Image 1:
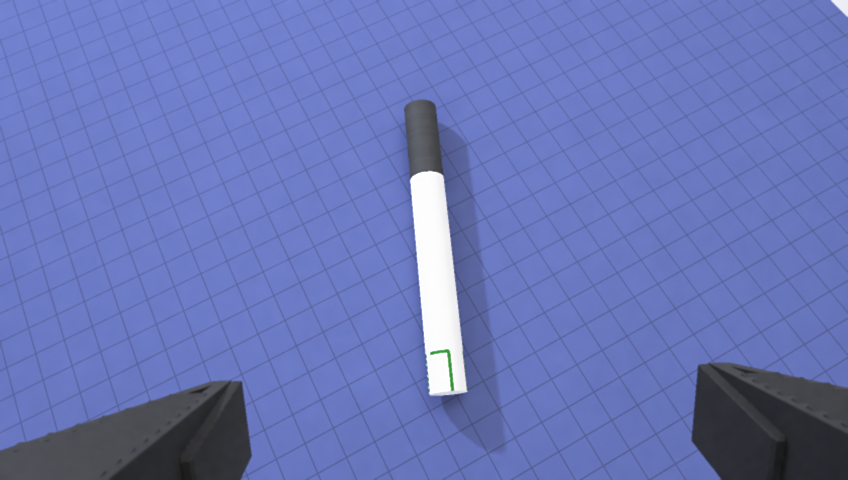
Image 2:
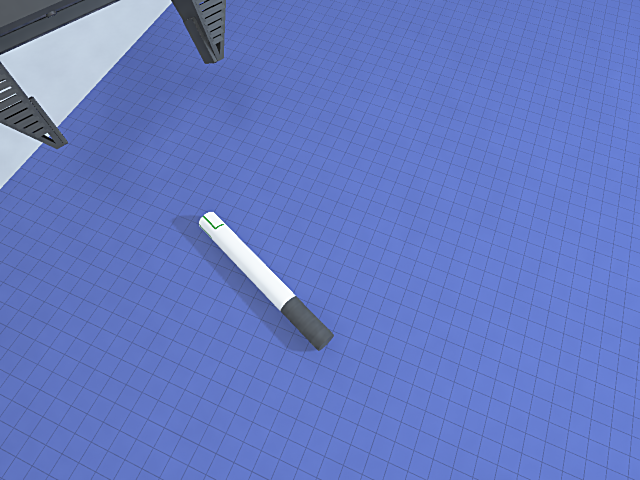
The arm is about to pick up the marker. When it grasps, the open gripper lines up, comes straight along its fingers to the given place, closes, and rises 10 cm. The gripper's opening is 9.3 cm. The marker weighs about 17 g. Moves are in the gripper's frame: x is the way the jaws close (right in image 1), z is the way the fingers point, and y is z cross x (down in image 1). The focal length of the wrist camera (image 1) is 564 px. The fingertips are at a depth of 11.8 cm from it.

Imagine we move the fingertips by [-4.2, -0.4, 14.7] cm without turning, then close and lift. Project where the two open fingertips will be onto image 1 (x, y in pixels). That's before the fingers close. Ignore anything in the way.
[252, 237] and [454, 229]

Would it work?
Yes
